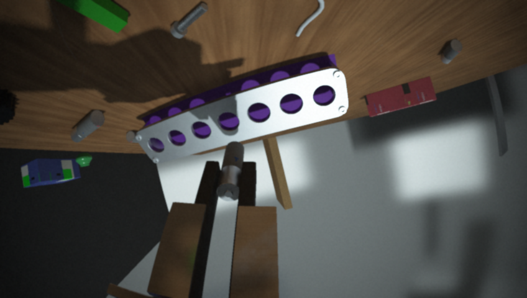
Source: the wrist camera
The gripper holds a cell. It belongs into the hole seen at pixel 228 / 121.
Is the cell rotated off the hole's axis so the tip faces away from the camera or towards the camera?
Away
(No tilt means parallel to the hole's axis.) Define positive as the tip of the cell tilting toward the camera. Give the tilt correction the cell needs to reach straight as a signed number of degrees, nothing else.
10
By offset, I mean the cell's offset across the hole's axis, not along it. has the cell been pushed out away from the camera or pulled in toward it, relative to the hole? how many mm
pushed out away from the camera, 11.3 mm
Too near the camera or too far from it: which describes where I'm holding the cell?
Too far from it.
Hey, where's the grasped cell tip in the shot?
(235, 149)
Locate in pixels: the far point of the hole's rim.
(226, 130)
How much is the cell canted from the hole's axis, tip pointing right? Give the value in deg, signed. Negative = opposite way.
0
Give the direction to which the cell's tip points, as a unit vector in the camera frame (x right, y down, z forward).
[-0.04, -0.49, 0.87]
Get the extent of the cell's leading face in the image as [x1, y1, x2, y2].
[225, 140, 244, 157]
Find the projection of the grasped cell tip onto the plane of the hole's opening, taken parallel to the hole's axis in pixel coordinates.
(237, 135)
